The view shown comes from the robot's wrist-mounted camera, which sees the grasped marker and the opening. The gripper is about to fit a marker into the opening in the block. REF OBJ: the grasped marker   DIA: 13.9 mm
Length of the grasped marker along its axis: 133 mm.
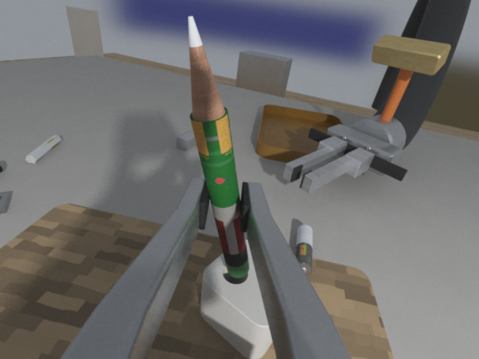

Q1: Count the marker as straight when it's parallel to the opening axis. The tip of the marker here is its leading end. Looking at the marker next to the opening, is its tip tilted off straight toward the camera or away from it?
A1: Its tip is tilted off away from the camera.

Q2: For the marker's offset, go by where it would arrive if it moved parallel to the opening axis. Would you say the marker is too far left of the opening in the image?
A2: No

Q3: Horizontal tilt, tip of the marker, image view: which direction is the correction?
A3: Left

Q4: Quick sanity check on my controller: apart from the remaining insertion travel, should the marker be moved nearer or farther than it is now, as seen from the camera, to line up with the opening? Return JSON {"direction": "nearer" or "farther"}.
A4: {"direction": "farther"}

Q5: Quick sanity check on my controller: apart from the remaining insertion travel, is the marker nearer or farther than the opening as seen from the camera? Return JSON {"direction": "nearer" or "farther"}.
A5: {"direction": "nearer"}

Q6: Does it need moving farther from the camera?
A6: Yes.
